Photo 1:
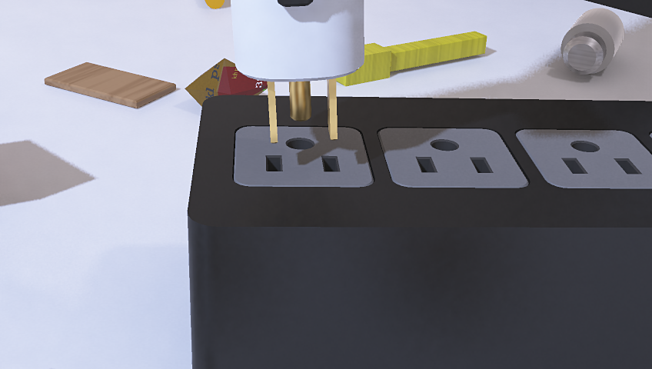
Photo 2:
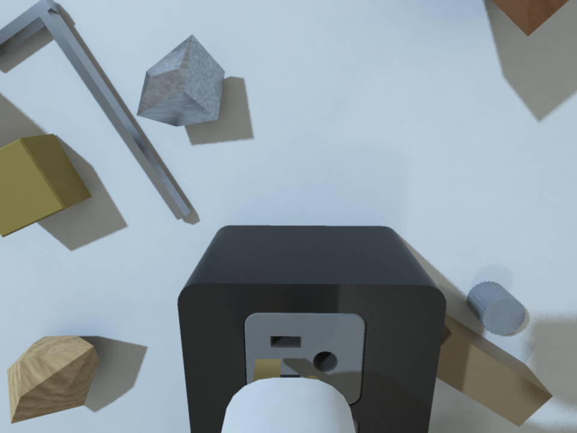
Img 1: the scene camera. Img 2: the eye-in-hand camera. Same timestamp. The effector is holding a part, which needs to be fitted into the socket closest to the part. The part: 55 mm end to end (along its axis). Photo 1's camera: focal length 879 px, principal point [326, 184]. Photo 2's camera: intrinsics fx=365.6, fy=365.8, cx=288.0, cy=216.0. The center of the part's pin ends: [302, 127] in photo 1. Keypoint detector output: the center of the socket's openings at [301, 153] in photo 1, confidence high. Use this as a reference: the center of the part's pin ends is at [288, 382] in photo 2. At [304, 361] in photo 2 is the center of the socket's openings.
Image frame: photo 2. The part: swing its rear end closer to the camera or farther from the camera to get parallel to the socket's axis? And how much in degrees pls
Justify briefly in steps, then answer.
Tip at [288, 382]
10 mm back along its center line: [288, 411]
If it were straight, that would be at [287, 413]
The difference has a component of 2.3 px closer to the camera
At about 3.43 px/mm, that's 2.3 / 3.43 = 0.7 mm
Its rear end leans asin(0.7 / 10) = 4° that way, so its tip points farther from the camera
Final answer: 4 degrees farther
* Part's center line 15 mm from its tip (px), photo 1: [299, 62]
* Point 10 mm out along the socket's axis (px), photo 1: [302, 113]
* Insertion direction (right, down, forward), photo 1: [-0.04, 0.89, 0.45]
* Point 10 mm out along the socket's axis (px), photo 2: [305, 388]
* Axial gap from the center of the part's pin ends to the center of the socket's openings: 8.3 mm
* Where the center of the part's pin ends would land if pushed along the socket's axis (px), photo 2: [289, 360]
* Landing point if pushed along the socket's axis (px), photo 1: [301, 161]
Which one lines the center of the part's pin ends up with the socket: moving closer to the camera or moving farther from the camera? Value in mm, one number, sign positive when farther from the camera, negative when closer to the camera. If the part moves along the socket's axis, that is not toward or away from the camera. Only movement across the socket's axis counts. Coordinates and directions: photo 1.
4.3
